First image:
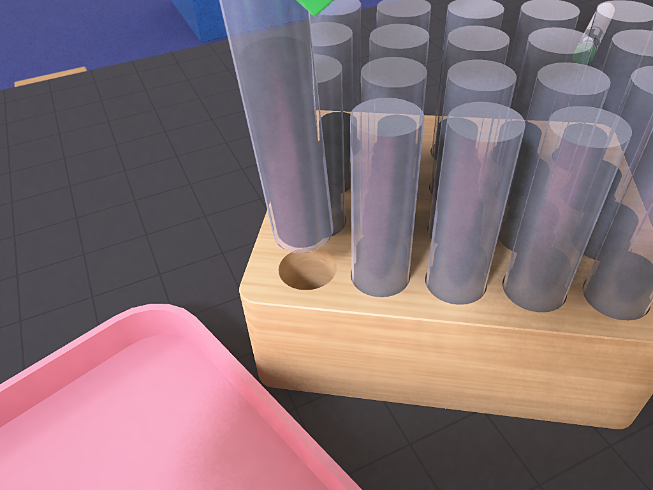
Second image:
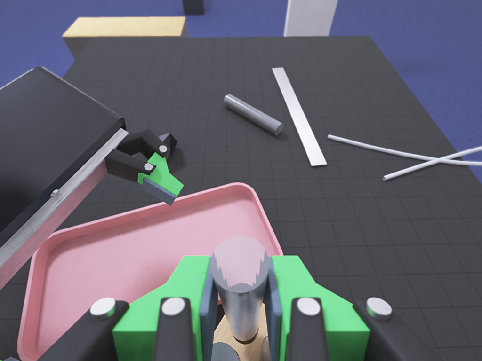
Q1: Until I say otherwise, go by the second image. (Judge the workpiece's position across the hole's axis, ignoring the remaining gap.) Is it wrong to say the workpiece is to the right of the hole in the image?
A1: Yes
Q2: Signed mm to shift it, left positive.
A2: -1 mm
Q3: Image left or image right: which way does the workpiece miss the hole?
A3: Image left
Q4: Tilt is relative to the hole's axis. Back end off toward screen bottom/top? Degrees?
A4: Toward screen top, 4°
